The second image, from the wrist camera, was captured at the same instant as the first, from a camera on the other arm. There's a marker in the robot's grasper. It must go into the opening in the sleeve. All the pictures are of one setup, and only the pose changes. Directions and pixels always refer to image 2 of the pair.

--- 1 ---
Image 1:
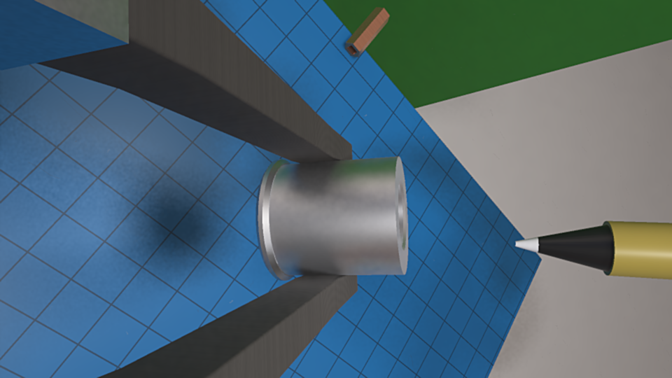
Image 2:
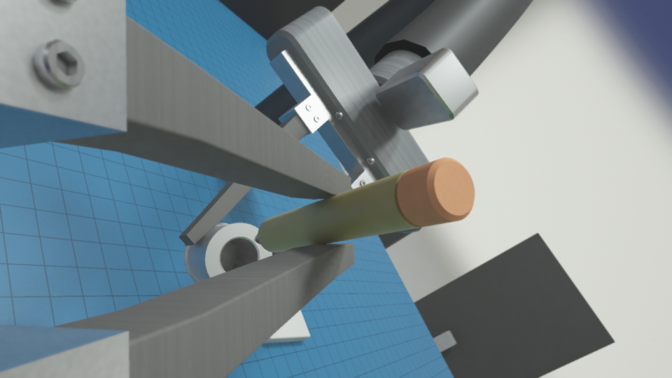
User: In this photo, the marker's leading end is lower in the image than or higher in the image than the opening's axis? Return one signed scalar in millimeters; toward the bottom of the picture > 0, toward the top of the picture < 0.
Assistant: -7.7
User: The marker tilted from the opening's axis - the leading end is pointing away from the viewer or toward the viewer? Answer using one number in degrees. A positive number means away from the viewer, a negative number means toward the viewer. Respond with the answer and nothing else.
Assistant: 1
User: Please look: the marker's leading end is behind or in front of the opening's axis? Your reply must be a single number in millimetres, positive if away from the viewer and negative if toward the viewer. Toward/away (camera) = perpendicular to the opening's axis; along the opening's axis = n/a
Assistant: -3.9
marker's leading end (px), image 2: (255, 239)

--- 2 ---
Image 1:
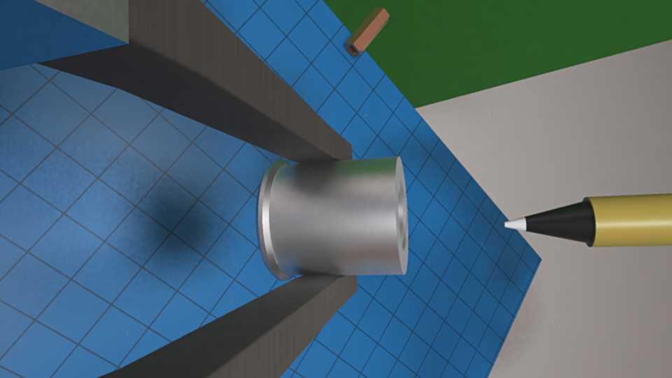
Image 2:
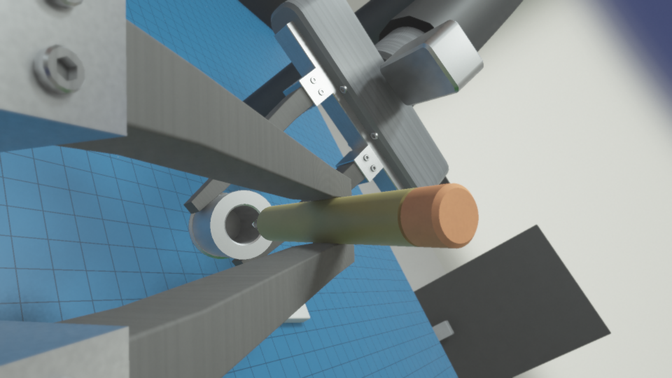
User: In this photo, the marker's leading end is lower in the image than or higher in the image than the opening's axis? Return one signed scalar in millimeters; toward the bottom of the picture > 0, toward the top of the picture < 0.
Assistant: 0.0
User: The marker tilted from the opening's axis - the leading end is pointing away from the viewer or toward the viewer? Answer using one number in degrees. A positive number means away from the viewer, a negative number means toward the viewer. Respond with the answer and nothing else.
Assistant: 0
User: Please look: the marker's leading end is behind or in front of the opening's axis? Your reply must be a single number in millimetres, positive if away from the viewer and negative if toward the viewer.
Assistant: -5.8
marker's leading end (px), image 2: (253, 224)

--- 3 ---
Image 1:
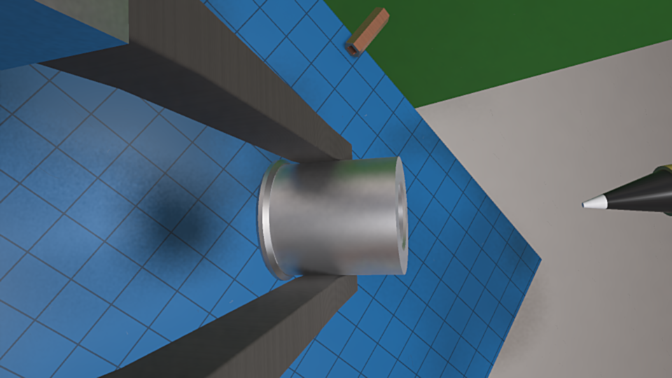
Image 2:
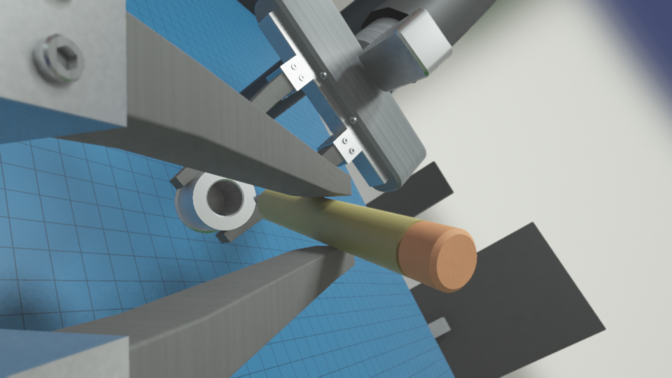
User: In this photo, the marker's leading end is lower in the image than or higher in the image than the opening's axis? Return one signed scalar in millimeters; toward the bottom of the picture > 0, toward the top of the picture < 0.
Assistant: 2.5
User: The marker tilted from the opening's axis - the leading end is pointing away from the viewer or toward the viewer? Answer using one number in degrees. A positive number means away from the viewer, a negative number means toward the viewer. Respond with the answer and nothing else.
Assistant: 2
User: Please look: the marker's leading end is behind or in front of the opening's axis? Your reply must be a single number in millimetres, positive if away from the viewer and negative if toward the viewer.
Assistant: -2.9
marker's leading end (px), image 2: (254, 198)

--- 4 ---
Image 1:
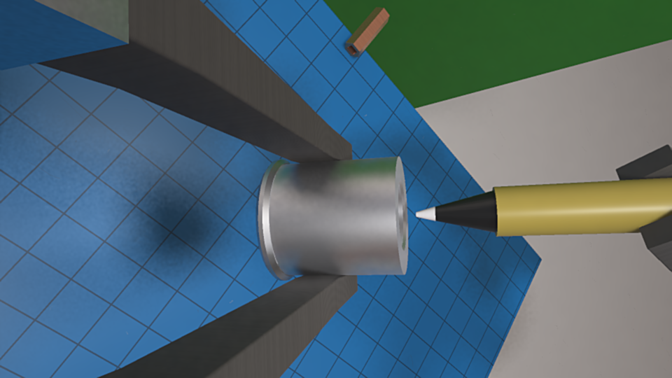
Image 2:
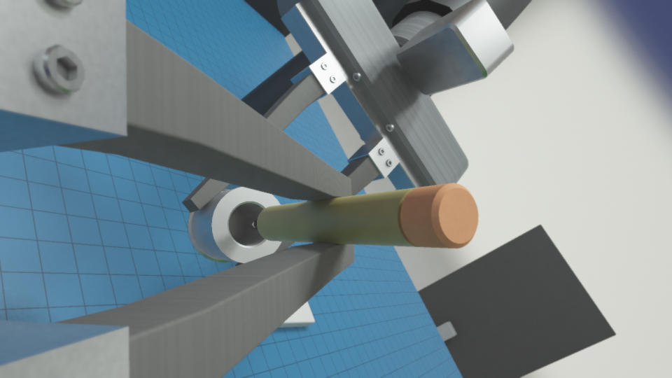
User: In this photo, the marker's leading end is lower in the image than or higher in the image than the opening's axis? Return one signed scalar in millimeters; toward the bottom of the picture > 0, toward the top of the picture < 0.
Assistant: 0.0
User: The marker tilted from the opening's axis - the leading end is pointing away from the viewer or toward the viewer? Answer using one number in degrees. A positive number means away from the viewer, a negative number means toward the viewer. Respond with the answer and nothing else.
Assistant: 0
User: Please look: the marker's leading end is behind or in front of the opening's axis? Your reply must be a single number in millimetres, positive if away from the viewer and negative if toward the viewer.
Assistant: 0.0
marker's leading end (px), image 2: (253, 224)

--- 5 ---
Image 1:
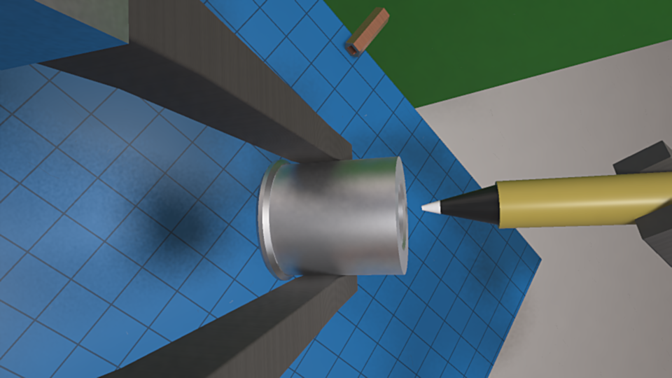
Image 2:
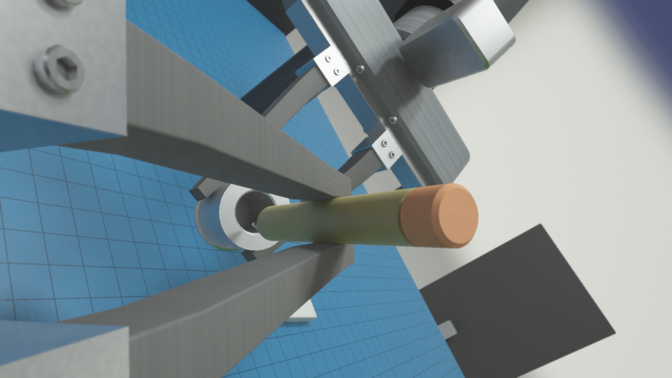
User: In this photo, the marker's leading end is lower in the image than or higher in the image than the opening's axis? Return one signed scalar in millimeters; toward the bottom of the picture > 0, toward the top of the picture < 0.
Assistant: 4.9
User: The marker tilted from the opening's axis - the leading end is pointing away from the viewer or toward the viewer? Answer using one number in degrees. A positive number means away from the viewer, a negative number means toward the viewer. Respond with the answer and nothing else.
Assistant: 0
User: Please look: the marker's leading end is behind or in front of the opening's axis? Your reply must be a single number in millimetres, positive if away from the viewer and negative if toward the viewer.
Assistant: -3.6
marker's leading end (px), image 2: (253, 224)

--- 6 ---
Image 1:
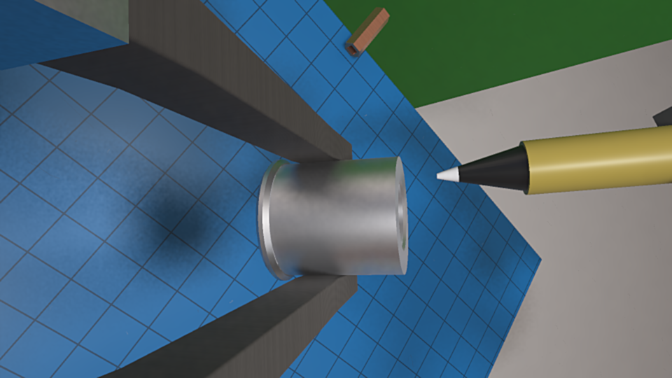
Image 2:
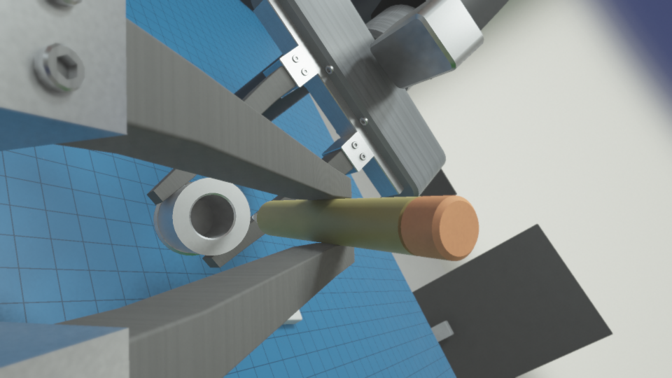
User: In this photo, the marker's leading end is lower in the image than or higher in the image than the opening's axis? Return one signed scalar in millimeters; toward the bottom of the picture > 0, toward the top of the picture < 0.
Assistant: 1.8
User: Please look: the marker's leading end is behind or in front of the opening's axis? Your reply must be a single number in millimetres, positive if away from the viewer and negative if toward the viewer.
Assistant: 13.4
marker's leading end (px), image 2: (253, 217)
